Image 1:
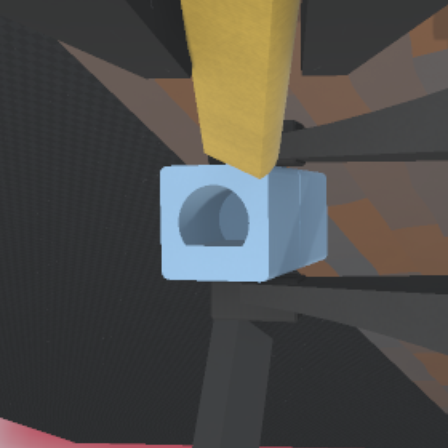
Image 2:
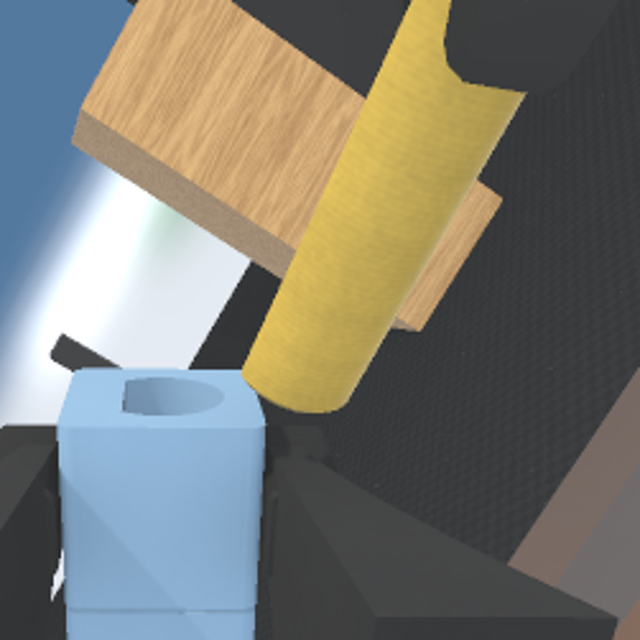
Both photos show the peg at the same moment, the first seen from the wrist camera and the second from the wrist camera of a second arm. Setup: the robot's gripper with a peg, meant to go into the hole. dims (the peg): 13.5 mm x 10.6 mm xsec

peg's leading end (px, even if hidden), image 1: [241, 149]
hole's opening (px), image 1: [213, 223]
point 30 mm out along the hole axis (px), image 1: [136, 230]
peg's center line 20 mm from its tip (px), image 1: [241, 101]
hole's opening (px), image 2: [161, 395]
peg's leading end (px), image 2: [287, 376]
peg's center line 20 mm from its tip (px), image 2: [374, 206]
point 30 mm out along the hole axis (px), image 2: [163, 114]
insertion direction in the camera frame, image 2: [-0.01, 0.91, 0.41]
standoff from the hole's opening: 4.7 mm
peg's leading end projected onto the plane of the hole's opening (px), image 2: [285, 417]
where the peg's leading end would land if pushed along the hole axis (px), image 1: [250, 151]

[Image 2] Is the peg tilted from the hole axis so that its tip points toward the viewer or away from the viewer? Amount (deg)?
19 degrees away

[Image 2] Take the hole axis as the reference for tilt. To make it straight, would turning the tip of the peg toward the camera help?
Yes

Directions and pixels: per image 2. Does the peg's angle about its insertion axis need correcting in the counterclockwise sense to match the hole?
Yes.

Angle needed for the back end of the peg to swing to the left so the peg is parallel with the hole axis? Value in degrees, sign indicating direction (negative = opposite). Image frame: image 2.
18

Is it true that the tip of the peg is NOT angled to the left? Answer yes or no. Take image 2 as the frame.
no

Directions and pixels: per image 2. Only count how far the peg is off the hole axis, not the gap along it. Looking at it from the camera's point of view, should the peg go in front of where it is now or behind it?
behind

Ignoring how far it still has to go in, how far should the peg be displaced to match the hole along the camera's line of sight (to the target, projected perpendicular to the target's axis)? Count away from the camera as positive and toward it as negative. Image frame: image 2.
+6.7 mm

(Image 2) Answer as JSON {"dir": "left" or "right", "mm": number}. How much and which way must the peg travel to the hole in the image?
{"dir": "left", "mm": 13.9}

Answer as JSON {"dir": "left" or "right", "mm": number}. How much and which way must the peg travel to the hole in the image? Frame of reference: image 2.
{"dir": "left", "mm": 13.9}
